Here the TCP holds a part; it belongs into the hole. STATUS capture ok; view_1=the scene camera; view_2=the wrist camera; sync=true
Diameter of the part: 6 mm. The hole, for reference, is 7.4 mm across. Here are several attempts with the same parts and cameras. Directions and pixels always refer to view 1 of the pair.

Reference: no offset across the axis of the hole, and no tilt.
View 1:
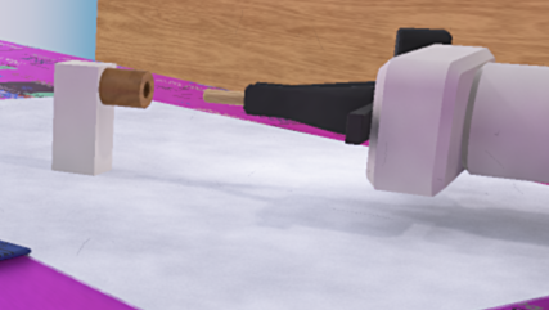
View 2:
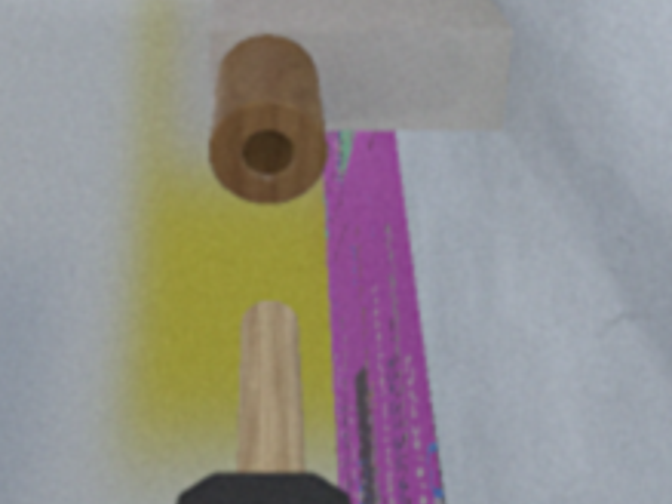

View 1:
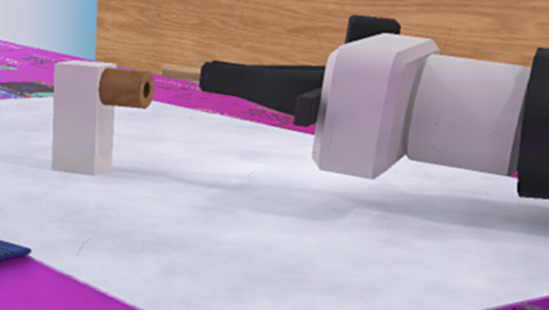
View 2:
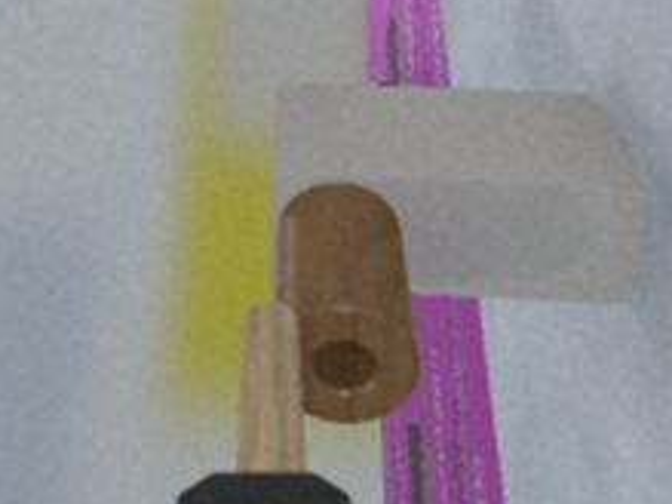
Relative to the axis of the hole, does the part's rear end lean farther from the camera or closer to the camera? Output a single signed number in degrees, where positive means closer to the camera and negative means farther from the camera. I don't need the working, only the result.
-2

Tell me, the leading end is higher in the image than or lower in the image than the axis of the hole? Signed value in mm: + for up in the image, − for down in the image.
10

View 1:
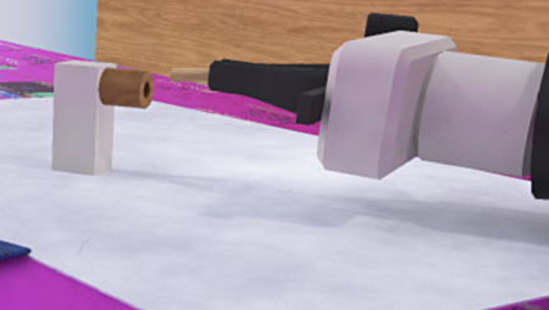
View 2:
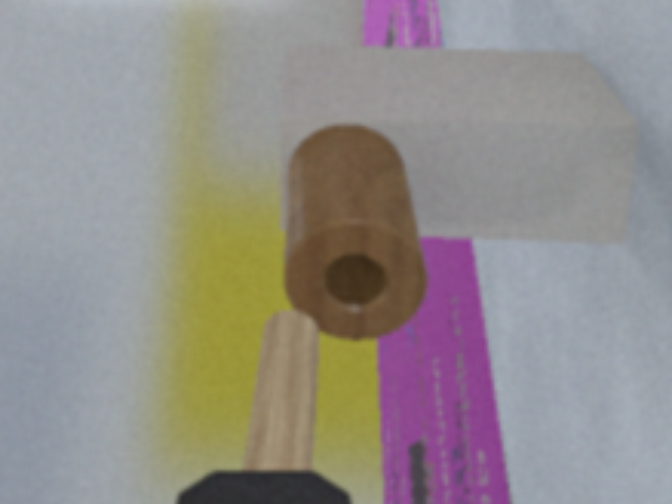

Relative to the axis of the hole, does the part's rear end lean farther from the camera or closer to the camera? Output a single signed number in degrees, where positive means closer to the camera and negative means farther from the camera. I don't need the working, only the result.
-1

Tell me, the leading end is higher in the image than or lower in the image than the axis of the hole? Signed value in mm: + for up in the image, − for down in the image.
8

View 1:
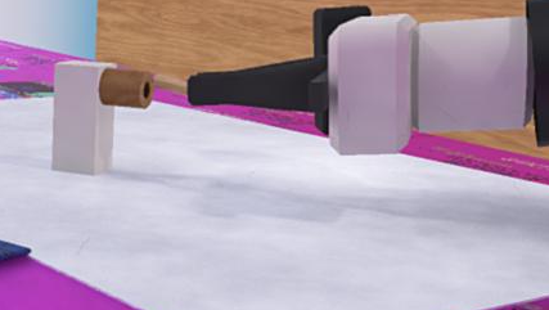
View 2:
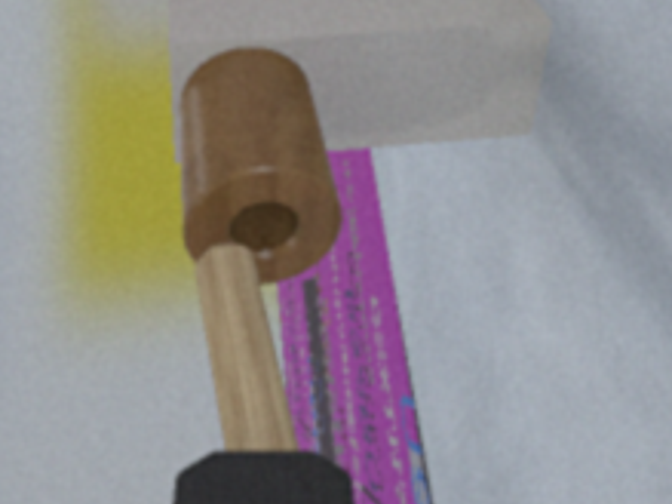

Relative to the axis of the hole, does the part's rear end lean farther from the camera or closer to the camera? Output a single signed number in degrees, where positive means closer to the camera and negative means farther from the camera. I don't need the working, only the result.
9

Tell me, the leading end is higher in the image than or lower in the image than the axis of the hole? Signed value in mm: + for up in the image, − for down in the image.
5

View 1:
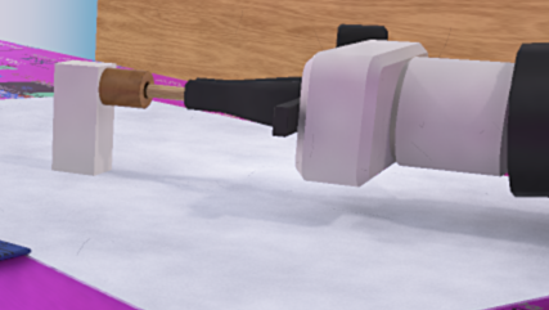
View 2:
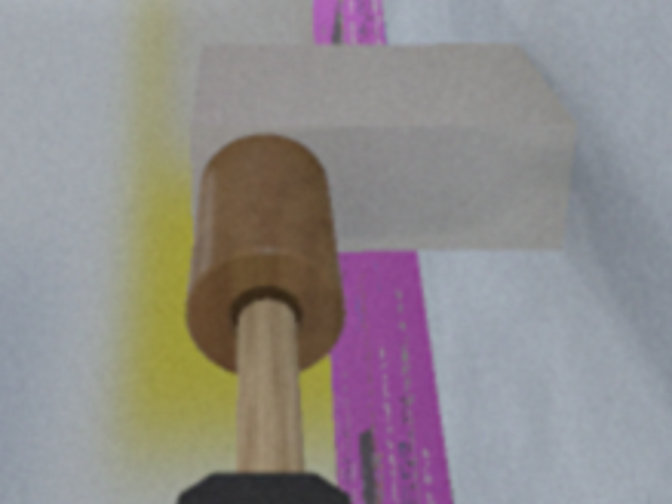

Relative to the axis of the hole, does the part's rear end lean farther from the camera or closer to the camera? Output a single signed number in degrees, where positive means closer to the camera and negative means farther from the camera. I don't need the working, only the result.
0

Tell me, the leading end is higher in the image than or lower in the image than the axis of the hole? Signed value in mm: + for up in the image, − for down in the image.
0

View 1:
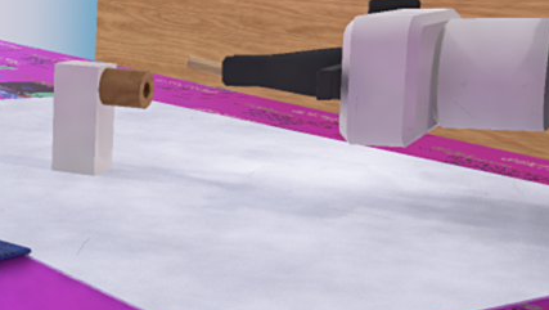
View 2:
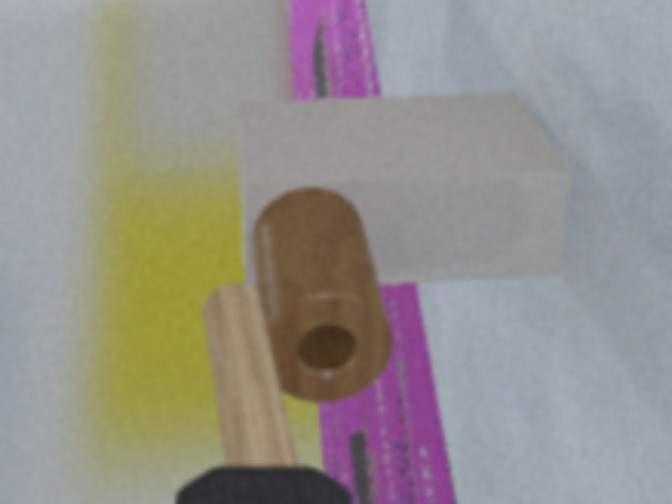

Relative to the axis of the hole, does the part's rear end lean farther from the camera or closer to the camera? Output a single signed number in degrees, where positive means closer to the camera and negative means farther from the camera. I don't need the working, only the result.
5

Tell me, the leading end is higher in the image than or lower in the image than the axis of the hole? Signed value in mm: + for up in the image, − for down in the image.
15
